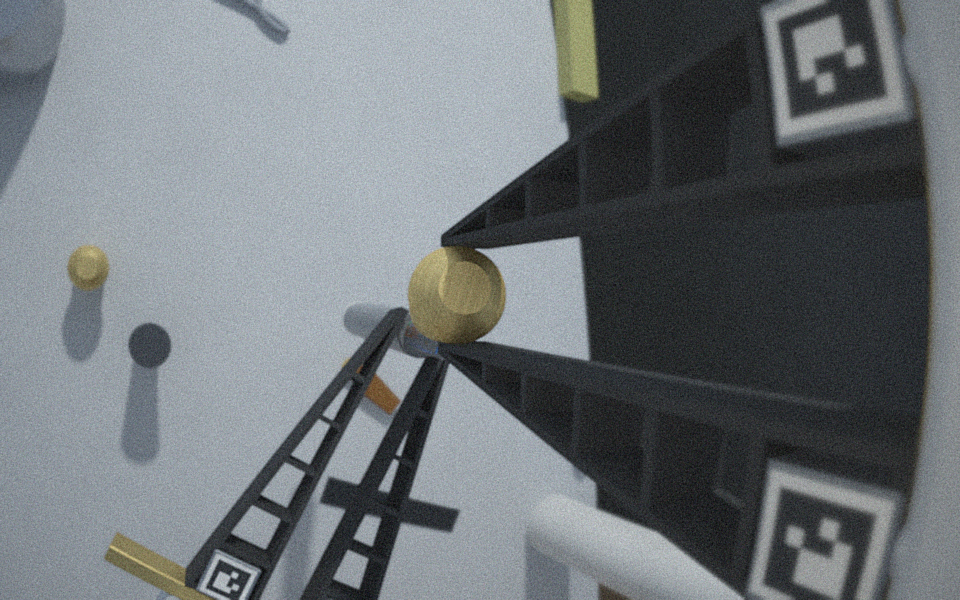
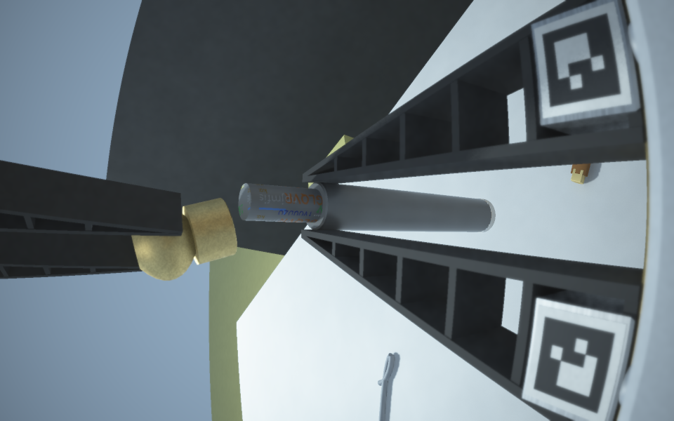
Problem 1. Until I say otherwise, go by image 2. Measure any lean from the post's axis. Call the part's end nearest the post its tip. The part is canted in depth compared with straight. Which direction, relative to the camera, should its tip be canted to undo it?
Away from the camera
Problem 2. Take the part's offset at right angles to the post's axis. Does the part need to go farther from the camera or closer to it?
Closer to the camera, by 7.0 mm.
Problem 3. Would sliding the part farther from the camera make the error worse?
Yes
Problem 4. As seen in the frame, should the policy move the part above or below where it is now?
Above
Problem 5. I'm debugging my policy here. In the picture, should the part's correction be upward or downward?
Upward
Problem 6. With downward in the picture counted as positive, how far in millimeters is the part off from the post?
+8.8 mm
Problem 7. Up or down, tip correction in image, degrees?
Down 15°
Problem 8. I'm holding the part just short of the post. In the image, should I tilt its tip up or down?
Down
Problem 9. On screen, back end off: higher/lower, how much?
Lower, 15°
